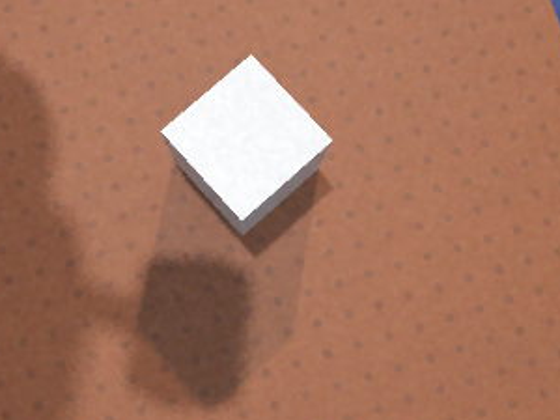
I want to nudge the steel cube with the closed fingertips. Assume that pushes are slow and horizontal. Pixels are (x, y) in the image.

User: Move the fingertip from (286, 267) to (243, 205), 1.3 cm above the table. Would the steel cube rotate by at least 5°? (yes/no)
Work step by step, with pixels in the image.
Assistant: In the image, it goes mostly up.
The center of mass is at (246, 151). Projected to the push's height, it's at (246, 156).
The push's line passes left of the center of mass.
Pushing up, left of the center of mass, turns it clockwise.
Answer: yes
